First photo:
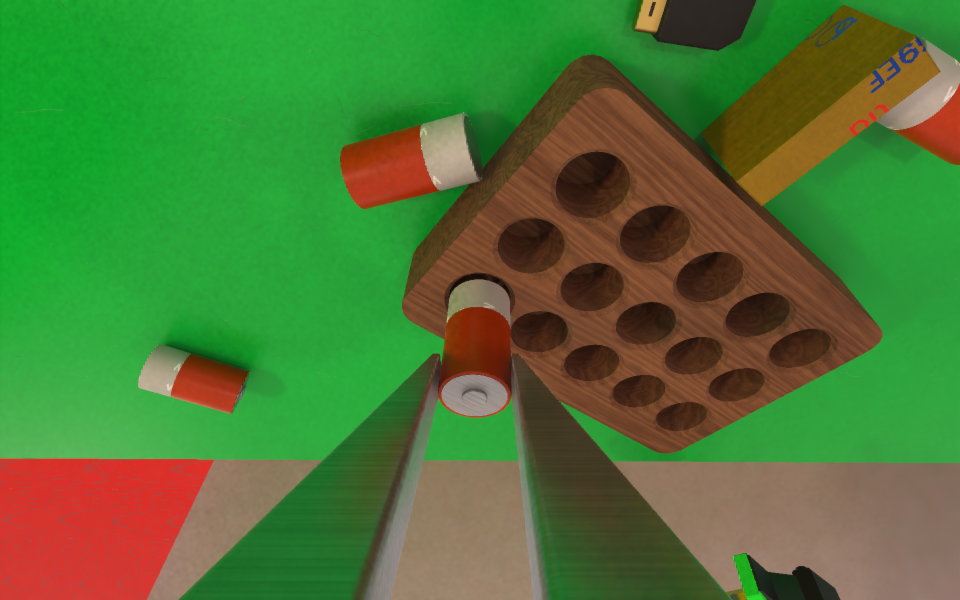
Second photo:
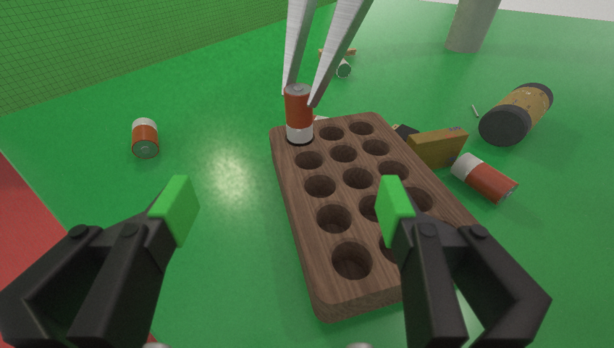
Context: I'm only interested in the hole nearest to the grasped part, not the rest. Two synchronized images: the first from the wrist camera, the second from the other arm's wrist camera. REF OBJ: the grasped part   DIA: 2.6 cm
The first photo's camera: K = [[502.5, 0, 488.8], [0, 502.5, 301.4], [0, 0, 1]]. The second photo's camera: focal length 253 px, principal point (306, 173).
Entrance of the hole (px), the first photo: (479, 300)
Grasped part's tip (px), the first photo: (479, 302)
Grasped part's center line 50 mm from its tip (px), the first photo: (474, 396)
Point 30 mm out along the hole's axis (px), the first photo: (476, 351)
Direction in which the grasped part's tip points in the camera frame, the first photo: [0.02, -0.66, 0.75]
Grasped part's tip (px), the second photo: (299, 136)
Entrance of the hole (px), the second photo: (299, 137)
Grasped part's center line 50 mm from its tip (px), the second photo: (298, 88)
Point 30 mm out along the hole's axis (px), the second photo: (298, 110)
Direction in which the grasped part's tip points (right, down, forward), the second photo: [0.01, 0.72, 0.70]
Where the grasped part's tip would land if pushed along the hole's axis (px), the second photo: (299, 137)
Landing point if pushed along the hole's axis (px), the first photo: (479, 300)
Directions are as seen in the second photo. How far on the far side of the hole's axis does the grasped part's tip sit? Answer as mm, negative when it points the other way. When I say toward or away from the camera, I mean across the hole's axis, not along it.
+0.1
